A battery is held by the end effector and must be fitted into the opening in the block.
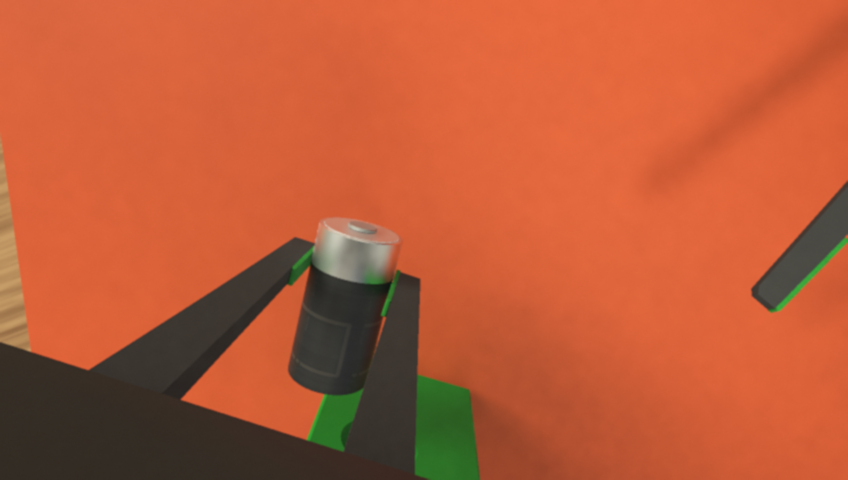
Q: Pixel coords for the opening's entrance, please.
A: [379, 443]
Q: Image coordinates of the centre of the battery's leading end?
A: [327, 374]
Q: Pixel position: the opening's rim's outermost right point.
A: [417, 454]
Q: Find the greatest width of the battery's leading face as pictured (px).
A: 80
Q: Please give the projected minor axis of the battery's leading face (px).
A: 40
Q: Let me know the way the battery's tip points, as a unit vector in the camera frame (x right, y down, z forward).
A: [-0.25, 0.94, 0.22]
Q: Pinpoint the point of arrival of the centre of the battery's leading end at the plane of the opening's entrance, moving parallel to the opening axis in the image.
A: [312, 427]
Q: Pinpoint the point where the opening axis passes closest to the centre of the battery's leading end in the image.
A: [396, 391]
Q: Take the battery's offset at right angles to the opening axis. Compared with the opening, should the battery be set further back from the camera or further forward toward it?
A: Further back
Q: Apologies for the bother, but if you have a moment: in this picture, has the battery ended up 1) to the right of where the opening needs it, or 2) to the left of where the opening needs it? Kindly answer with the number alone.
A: 2
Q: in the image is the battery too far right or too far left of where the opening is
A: too far left
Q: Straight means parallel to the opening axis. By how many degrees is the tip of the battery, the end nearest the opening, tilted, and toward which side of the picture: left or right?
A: 2.7° to the right
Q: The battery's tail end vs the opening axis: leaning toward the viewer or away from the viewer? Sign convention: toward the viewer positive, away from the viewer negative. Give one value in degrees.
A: -0.6
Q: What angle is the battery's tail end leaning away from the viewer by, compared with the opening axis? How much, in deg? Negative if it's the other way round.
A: 0.6
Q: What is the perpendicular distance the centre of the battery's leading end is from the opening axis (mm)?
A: 23.4
